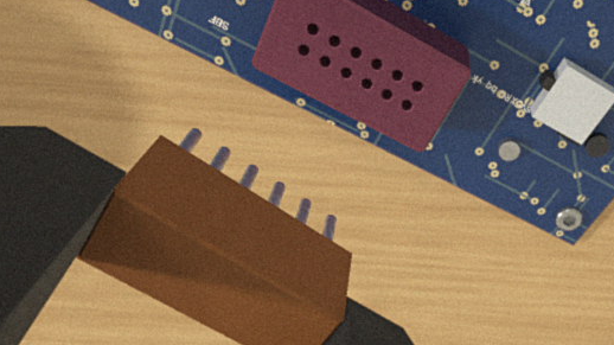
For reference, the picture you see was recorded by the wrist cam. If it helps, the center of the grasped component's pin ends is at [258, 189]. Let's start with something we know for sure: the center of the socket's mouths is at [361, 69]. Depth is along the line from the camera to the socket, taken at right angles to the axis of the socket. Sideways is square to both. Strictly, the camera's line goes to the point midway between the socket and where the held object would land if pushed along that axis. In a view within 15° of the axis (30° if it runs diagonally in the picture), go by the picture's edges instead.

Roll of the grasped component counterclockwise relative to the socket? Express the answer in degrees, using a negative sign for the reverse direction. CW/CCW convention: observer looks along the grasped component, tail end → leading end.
-9

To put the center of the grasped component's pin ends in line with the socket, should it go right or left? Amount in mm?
Right, 7.4 mm

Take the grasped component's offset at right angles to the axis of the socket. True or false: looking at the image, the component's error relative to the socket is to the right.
False

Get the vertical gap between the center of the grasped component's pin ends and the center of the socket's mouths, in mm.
33.3 mm

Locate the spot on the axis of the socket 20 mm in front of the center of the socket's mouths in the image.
[345, 127]

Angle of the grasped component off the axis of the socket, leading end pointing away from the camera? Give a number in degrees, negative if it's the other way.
7

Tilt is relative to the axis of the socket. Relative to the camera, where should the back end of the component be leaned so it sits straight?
Away from the camera

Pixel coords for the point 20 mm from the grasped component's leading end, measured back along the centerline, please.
[218, 282]

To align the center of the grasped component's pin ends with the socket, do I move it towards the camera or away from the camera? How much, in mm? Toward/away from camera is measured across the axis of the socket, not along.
Towards, 4.9 mm

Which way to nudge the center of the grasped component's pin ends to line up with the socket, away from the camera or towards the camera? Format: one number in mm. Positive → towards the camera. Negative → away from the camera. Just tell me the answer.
4.9

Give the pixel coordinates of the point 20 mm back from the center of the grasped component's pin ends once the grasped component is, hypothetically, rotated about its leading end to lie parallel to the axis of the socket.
[211, 301]

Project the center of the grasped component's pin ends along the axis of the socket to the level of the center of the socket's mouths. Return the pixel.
[305, 78]

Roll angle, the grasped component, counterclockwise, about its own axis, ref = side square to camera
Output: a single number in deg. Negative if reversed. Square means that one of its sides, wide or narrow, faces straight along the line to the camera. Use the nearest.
-9

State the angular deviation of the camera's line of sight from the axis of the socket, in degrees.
22 degrees

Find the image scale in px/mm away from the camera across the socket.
6.3
